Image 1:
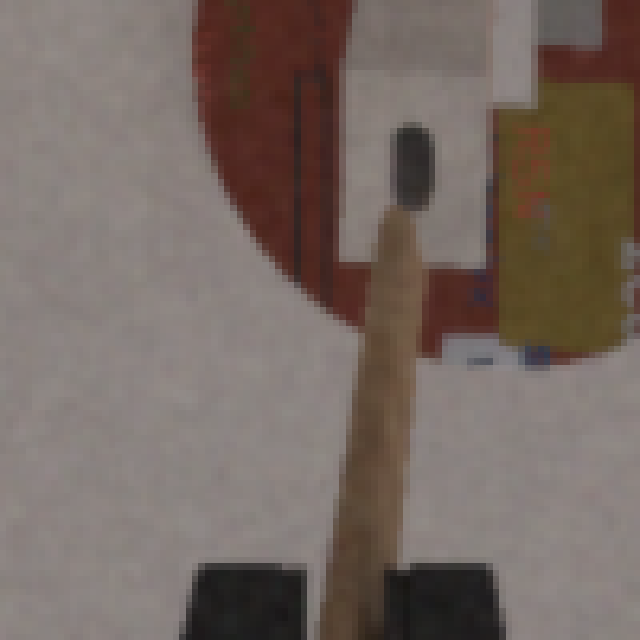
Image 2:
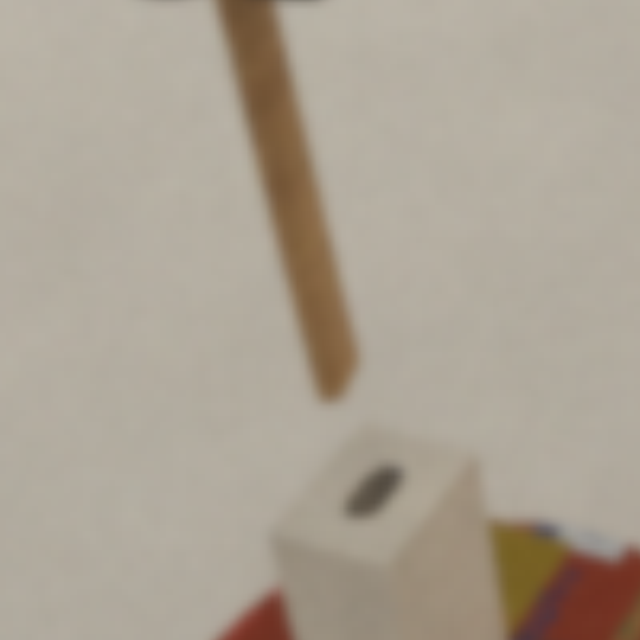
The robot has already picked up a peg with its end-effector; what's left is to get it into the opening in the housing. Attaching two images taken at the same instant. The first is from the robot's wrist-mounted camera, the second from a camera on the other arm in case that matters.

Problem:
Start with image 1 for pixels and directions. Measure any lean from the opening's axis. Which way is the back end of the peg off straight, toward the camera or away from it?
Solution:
Toward the camera, by 3°.

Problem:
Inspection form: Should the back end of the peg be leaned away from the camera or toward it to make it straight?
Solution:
The back end should be leaned 3° away from the camera.

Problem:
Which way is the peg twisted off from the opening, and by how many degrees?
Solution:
Counterclockwise, 14°

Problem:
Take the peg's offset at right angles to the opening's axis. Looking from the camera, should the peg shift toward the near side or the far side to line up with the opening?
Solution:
Far side

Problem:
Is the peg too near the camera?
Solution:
Yes
